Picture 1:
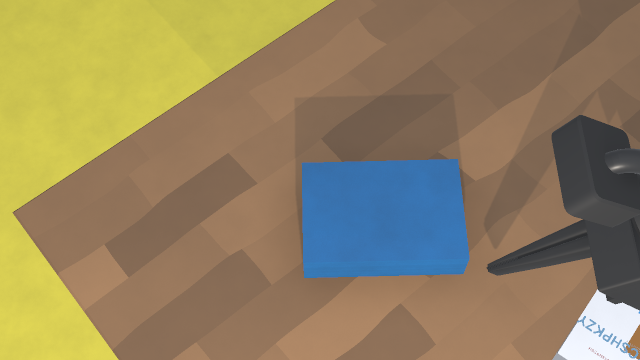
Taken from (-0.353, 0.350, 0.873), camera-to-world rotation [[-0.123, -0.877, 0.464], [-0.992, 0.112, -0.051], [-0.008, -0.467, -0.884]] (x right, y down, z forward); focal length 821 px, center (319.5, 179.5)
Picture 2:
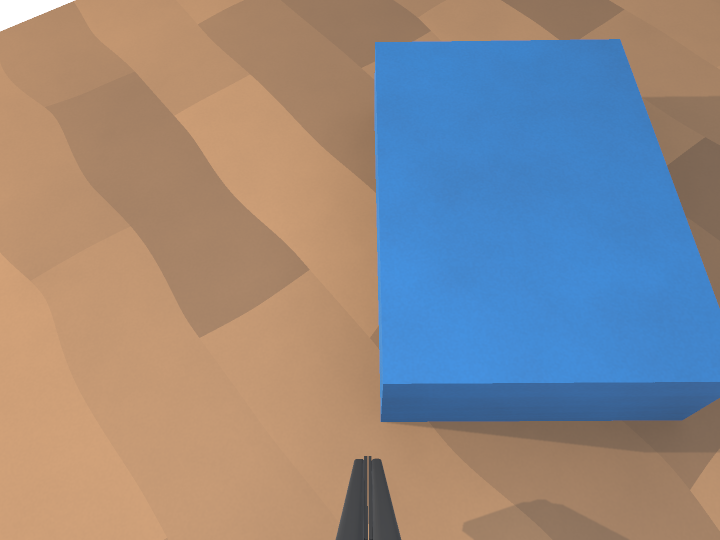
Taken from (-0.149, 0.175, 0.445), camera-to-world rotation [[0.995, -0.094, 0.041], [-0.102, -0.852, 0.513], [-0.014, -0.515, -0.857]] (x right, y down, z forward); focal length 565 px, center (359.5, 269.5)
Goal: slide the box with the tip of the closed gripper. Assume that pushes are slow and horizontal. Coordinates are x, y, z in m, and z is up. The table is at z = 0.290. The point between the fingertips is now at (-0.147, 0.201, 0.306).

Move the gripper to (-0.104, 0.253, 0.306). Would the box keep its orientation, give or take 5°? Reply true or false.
true

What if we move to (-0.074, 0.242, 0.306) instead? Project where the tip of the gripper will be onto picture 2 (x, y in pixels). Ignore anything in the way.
(613, 297)

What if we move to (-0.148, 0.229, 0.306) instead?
(349, 367)
